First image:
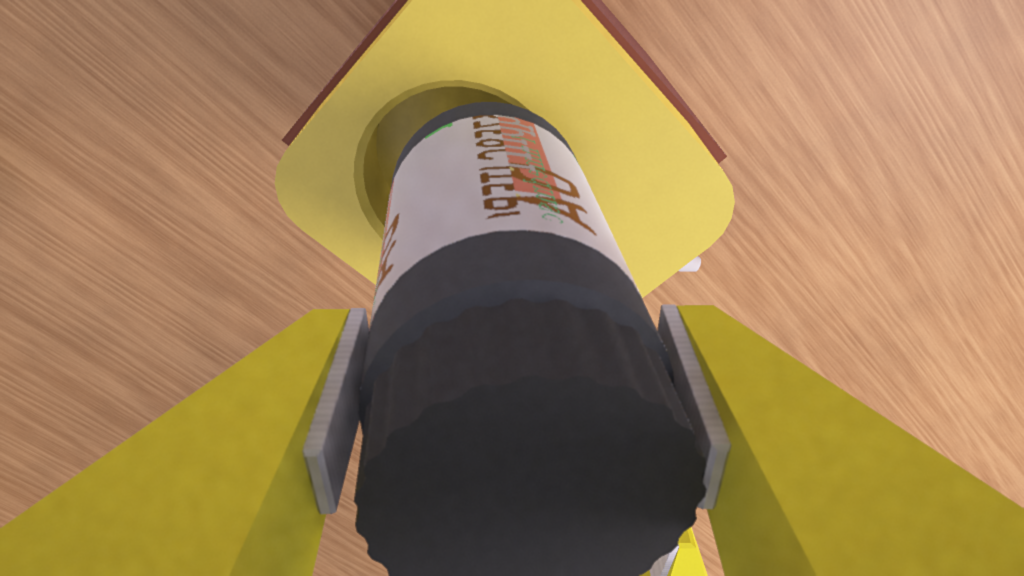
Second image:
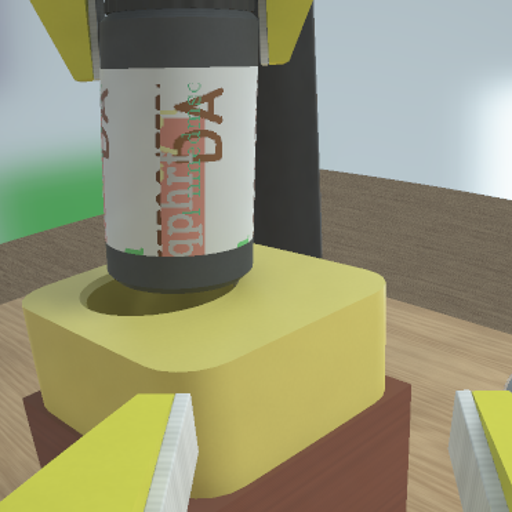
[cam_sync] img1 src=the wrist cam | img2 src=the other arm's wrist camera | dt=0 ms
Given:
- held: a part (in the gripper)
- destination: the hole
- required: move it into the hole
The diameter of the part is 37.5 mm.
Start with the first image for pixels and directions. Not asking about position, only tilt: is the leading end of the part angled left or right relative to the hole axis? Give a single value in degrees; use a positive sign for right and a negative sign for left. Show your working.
Leading end at (486,191)
50 mm back along its center line: (509,344)
If it were straight, that would be at (479,346)
The difference has a component of 29.3 px right
At about 7.33 px/mm, that's 29.3 / 7.33 = 4.0 mm
Its back end leans asin(4.0 / 50) = 5° that way, so its leading end points left
=> -5
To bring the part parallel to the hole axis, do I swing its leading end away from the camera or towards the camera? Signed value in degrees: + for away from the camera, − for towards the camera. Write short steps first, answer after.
Leading end at (486,191)
50 mm back along its center line: (509,344)
If it were straight, that would be at (479,346)
The difference has a component of 3.5 px towards the camera
At about 5.82 px/mm, that's 3.5 / 5.82 = 0.6 mm
Its back end leans asin(0.6 / 50) = 1° that way, so its leading end points away from the camera
=> -1
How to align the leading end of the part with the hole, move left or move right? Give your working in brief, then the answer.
Leading end at (486,191), hole at (457,184)
Gap along the axis ≈ 3.3 mm
Pushed straight in, it lands at (487,184)
Its miss has a component of 29.5 px right
Scale that way ≈ 4.89 px/mm
Offset = 29.5 / 4.89 = 6.0 mm
=> left
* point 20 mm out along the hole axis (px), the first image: (451,230)
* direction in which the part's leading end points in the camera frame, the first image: [-0.09, -0.54, 0.84]
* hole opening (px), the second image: (158,284)
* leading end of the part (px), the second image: (180,271)
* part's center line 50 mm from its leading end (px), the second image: (178,74)
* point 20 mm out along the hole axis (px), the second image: (150,210)
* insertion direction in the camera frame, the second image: [0.03, 0.89, 0.46]
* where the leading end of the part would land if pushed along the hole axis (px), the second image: (181,283)
